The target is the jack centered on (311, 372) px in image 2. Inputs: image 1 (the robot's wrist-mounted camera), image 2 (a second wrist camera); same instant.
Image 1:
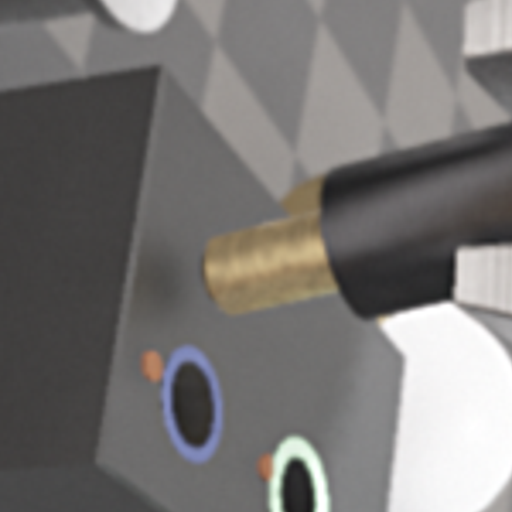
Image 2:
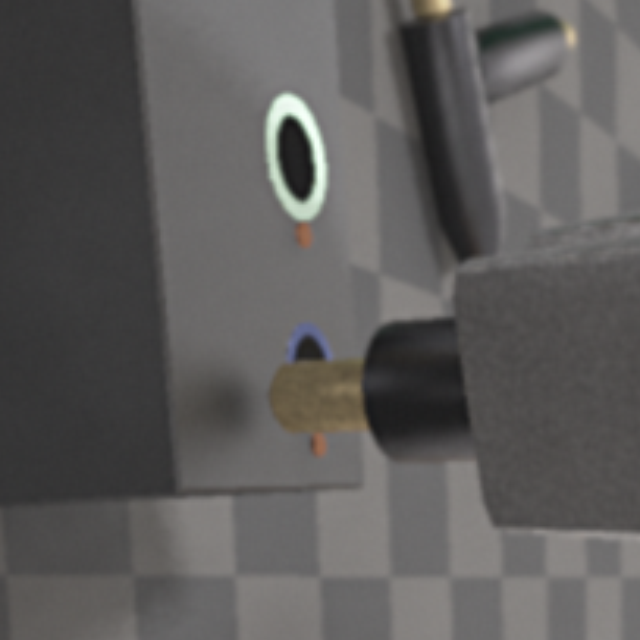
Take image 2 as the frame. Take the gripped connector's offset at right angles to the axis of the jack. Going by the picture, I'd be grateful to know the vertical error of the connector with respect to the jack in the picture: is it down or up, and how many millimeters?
Down, 1.8 mm
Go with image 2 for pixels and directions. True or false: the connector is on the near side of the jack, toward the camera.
True
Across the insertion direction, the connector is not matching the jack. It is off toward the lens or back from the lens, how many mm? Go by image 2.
Toward the lens, 8.6 mm.
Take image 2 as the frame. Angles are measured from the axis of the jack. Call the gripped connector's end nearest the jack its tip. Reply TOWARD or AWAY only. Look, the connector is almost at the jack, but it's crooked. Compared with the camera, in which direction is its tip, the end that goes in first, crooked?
AWAY
